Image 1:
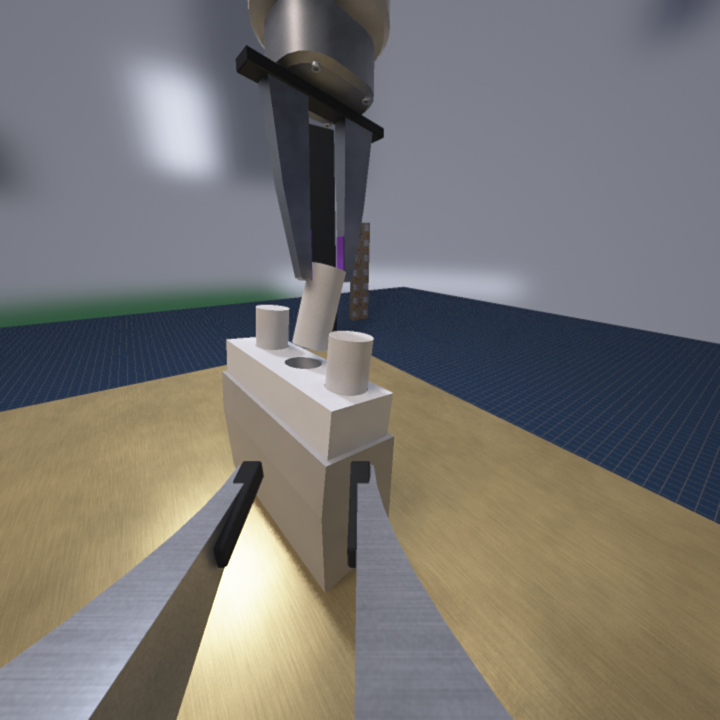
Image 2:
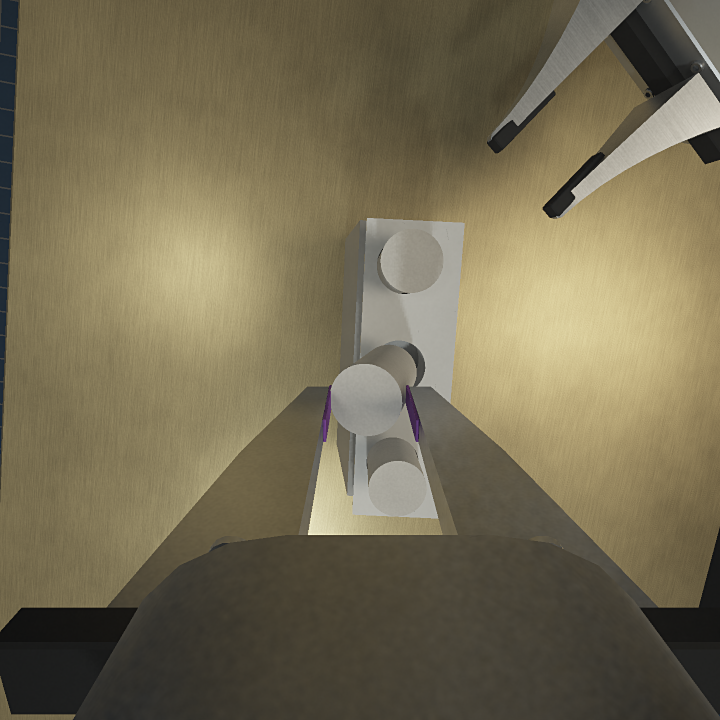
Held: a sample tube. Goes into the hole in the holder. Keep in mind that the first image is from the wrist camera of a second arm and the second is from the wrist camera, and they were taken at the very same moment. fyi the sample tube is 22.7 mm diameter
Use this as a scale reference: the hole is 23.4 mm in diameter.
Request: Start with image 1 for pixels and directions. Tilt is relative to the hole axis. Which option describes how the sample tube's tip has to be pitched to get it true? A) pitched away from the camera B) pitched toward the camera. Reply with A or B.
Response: A
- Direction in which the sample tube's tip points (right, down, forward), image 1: [-0.24, 0.96, 0.14]
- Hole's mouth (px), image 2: [398, 367]

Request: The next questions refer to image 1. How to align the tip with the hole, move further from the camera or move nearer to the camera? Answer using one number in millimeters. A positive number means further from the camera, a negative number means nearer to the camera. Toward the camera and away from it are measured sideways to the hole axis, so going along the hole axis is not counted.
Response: -3

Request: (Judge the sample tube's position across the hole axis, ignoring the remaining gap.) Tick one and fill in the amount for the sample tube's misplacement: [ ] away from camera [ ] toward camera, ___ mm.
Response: Away from camera, 3 mm
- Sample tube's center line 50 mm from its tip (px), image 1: [327, 268]

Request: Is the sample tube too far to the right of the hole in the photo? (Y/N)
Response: Y

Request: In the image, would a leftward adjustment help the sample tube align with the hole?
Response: Yes
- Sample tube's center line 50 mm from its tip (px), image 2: [365, 400]
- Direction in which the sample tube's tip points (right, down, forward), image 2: [0.21, -0.15, 0.97]
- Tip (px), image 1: [309, 347]

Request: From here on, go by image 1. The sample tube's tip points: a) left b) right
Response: a

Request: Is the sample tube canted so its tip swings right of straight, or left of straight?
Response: Left
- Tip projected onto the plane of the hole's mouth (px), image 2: [387, 367]
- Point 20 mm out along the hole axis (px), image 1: [304, 332]
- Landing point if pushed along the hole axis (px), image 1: [309, 361]
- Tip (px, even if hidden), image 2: [389, 371]
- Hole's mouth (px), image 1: [303, 362]

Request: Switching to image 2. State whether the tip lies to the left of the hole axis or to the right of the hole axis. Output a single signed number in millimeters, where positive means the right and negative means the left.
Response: -5

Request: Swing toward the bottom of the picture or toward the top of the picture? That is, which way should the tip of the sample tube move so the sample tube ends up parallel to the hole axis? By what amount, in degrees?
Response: 0 degrees

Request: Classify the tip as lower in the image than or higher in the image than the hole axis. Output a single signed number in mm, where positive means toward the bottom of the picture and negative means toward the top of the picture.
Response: 0
